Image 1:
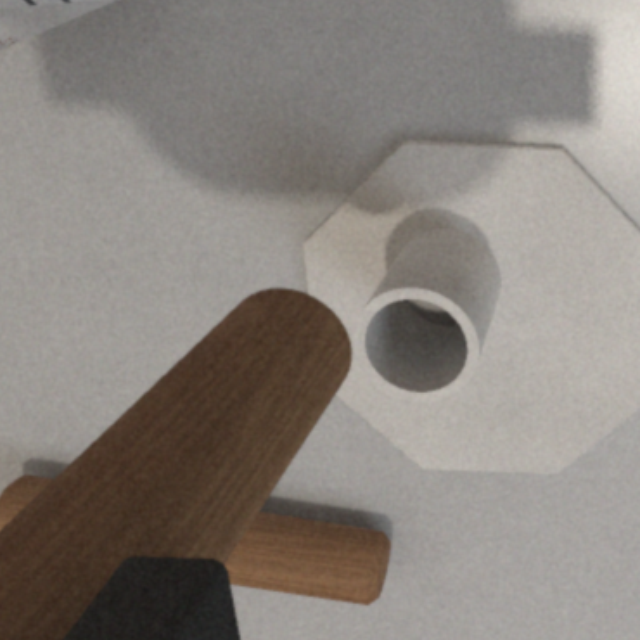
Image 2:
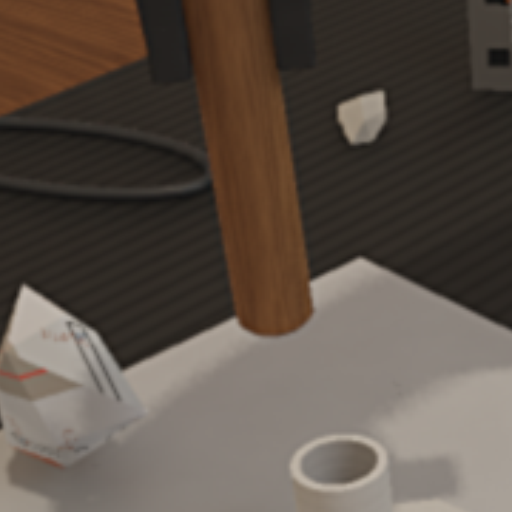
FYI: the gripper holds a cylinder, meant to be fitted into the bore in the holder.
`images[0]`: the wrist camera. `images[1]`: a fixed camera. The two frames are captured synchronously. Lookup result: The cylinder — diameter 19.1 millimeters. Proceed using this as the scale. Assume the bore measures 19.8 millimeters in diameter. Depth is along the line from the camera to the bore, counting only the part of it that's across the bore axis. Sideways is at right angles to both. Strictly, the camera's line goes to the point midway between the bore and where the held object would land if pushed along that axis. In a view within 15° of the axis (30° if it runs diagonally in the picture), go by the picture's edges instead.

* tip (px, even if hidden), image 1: (294, 341)
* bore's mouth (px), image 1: (416, 346)
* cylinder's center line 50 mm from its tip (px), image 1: (137, 529)
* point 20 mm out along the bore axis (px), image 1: (393, 394)
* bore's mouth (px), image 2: (338, 462)
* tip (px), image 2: (276, 321)
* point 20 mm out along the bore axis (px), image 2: (331, 394)
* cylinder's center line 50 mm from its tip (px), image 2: (246, 136)
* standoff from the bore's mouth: 33.3 mm
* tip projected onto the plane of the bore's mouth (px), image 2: (291, 432)
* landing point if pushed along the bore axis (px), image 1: (349, 268)
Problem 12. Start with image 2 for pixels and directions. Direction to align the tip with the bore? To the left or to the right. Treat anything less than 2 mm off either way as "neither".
right
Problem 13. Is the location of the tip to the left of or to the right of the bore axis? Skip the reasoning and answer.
left
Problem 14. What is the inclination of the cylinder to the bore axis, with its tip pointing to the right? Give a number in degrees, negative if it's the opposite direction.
+1
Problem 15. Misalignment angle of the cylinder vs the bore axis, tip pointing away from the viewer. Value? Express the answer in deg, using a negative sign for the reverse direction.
0
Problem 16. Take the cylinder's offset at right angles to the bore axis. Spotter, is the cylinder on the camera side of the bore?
No
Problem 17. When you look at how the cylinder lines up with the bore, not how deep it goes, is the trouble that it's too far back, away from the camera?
Yes
